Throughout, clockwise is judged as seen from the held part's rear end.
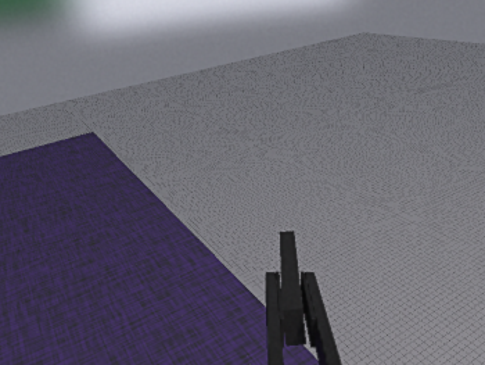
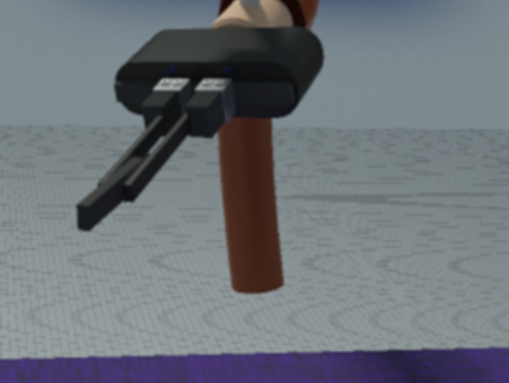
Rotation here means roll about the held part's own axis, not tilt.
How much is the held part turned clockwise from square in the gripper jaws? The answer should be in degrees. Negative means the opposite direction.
-7

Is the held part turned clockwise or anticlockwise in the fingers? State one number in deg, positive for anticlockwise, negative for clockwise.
+7
